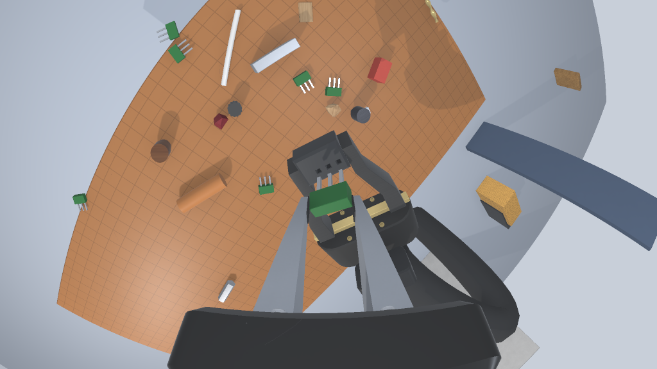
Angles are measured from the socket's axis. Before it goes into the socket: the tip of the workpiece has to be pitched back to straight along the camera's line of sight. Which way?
Away from the lens
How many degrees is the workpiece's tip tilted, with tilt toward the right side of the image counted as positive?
6.3°
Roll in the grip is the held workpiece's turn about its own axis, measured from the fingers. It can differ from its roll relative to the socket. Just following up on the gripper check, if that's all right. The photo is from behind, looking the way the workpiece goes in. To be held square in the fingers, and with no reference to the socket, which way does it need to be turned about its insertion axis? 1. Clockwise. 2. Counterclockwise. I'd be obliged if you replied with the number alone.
1
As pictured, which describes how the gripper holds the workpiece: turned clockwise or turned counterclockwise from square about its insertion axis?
It's held turned counterclockwise from square.
